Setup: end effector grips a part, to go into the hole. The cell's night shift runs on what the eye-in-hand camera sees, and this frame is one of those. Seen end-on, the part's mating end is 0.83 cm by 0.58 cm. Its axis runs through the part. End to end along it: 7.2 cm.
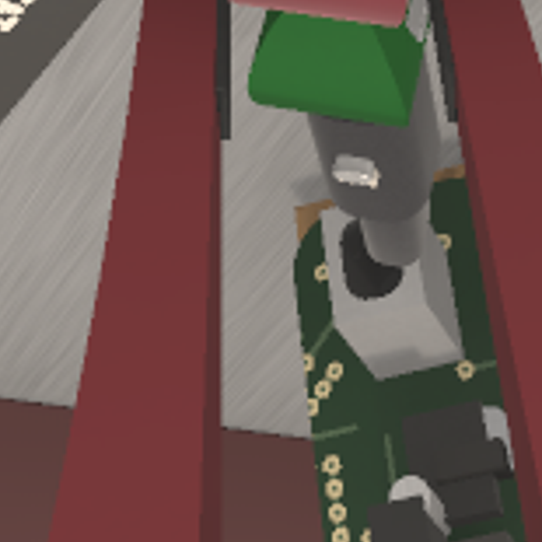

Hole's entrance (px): (371, 255)
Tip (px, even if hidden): (399, 227)
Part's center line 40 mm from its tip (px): (350, 16)
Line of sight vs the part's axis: 25°
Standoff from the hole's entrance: 5 mm
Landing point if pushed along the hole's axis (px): (412, 247)

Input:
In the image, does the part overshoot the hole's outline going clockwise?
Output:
Yes.

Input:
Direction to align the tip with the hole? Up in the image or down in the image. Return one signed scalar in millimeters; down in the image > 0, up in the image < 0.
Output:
0

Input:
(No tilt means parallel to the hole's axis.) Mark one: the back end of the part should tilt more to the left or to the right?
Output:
left

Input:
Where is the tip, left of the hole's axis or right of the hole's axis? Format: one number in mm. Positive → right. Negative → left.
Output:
+4

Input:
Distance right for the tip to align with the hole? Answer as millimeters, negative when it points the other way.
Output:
-4
